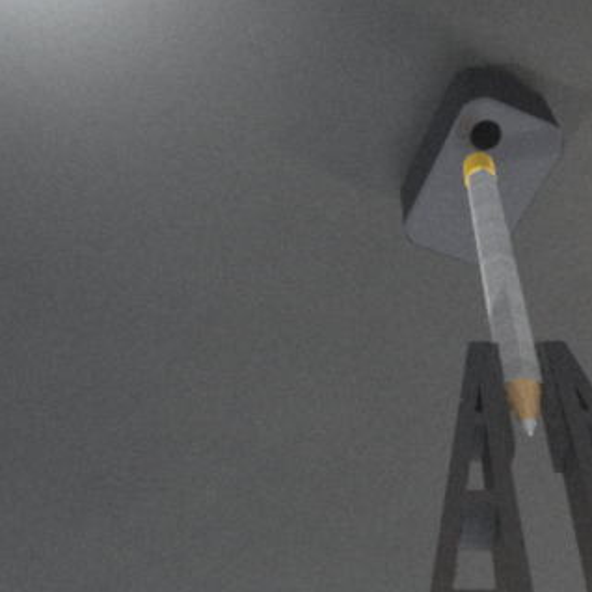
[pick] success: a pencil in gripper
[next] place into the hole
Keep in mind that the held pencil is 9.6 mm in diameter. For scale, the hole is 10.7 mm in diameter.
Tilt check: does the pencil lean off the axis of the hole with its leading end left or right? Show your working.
Leading end at x=477, y=164
50 mm back along its center line: x=493, y=245
If it were straight, that would be at x=501, y=249
The difference has a component of 6.6 px left
At about 3.67 px/mm, that's 6.6 / 3.67 = 1.8 mm
Its tail end leans asin(1.8 / 50) = 2° that way, so its leading end points right
So: right

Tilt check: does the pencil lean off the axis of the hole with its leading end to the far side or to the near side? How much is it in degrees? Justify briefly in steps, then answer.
If it were straight, the pencil would be seen about 28° from end-on
It's seen about 26° from end-on
Its tail end leans 28 - 26 = 2° to the near side, so its leading end points to the far side
So: far side, 2°

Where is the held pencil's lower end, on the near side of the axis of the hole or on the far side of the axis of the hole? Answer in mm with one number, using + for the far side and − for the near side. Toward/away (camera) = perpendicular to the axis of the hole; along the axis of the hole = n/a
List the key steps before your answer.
Leading end at x=477, y=164, hole at x=485, y=135
Gap along the axis ≈ 9.5 mm
Pushed straight in, it lands at x=474, y=151
Its miss has a component of 11.2 px to the far side
Scale that way ≈ 2.75 px/mm
Offset = 11.2 / 2.75 = 4.1 mm
So: 4.1
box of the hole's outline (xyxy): [469, 120, 501, 150]
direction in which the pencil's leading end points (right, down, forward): [-0.01, -0.66, 0.75]
